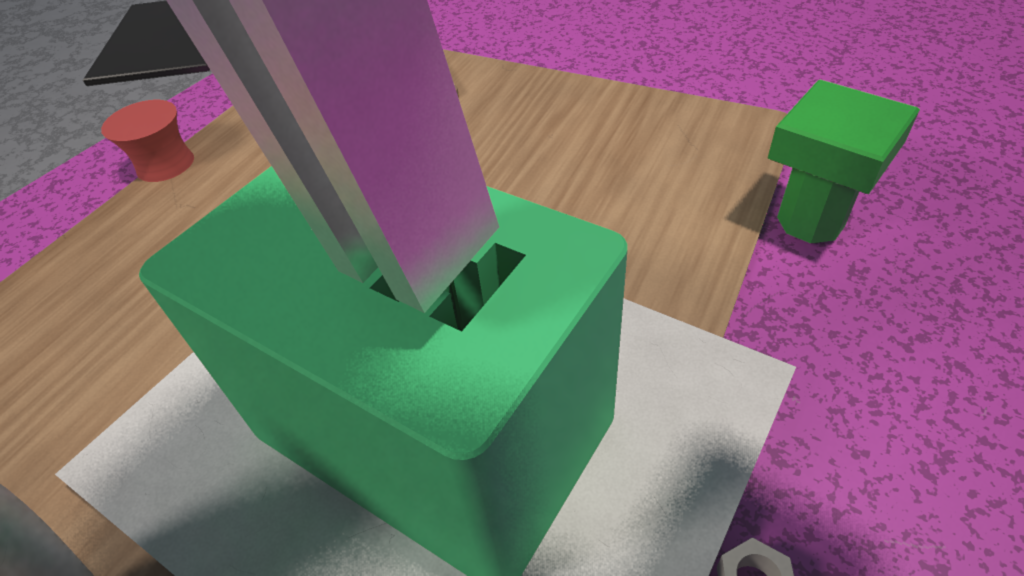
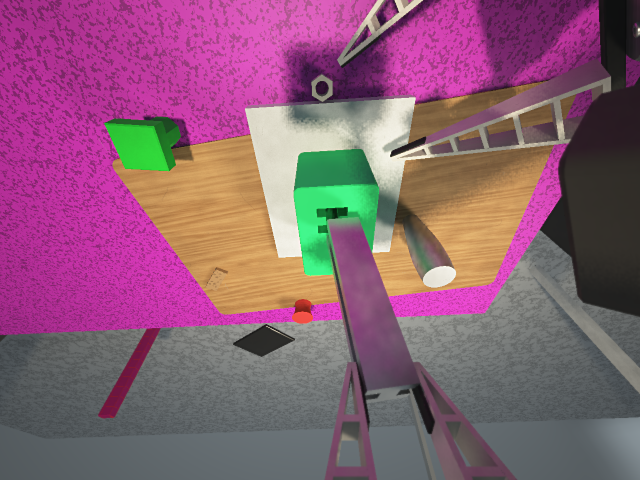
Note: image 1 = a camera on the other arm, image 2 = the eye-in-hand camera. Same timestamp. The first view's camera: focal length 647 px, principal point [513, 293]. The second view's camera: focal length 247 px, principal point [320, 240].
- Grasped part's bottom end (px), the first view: [418, 249]
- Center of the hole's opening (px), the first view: [448, 271]
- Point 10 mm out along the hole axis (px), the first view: [441, 235]
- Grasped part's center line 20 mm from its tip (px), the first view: [379, 167]
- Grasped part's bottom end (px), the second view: [341, 229]
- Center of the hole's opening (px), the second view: [332, 220]
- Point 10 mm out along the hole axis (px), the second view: [333, 228]
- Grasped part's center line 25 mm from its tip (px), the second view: [349, 255]
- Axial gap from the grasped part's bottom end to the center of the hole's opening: 11.6 mm
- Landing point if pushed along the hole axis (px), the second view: [340, 220]
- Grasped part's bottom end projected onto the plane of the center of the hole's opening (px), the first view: [428, 290]
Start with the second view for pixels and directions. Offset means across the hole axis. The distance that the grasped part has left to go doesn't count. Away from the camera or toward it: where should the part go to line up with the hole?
Toward it
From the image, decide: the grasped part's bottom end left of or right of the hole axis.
Right
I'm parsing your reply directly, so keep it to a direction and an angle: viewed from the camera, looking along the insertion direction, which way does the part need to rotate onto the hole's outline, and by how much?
counterclockwise 3°
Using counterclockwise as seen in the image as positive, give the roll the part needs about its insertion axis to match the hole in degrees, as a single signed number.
3
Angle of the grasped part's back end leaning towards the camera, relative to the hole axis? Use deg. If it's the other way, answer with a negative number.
-6
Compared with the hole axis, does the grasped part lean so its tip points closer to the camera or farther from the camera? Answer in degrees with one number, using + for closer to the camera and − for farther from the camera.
6
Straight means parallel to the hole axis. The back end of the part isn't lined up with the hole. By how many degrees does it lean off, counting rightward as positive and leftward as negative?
+6°
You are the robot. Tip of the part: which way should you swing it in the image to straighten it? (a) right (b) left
a
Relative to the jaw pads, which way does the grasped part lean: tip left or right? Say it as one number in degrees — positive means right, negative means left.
-7
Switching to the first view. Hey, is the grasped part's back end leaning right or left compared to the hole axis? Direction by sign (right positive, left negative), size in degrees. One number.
-8
